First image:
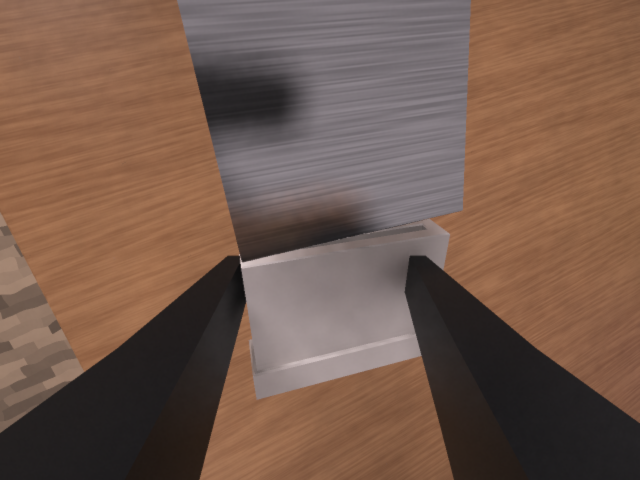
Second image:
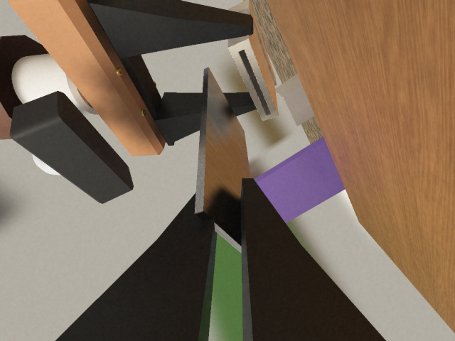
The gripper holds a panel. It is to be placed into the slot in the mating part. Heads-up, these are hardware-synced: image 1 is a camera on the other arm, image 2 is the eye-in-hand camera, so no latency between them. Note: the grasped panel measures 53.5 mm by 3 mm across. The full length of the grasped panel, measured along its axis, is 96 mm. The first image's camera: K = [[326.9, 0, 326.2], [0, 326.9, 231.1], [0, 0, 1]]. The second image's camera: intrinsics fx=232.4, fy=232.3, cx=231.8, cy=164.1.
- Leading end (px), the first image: (358, 232)
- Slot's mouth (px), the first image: (346, 238)
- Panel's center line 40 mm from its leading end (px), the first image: (340, 33)
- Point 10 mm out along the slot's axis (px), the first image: (347, 208)
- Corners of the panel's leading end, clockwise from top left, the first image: (241, 257), (454, 207), (462, 211), (242, 263)
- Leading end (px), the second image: (226, 103)
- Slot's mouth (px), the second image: (256, 86)
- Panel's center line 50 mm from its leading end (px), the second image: (230, 158)
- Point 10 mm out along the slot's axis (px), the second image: (257, 96)
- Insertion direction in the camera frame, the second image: [0.02, -0.81, 0.58]
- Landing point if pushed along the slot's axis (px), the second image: (227, 91)
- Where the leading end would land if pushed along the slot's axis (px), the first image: (356, 277)
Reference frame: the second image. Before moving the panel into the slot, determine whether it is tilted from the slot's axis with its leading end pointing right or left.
Left
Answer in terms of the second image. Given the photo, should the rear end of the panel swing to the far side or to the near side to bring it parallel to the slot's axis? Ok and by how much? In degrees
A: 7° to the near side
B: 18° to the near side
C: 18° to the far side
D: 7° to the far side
D
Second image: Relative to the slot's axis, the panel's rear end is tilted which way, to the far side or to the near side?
Near side
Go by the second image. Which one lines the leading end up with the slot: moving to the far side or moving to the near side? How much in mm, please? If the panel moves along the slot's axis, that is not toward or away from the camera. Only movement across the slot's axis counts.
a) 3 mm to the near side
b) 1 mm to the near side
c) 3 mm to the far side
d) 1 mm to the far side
a
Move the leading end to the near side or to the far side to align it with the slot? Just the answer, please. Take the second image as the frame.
Near side
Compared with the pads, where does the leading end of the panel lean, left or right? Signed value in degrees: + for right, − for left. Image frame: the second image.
-4
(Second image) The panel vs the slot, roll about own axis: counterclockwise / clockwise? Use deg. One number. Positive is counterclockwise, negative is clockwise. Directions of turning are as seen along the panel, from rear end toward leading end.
0
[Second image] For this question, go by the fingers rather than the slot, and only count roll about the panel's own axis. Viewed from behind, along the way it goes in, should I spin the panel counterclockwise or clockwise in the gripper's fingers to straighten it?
clockwise
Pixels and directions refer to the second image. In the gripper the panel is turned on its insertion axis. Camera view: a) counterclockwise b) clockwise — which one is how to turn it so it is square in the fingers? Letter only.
b
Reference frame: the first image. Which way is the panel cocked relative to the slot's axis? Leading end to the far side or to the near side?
Near side
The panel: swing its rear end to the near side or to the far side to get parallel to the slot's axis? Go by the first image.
Near side
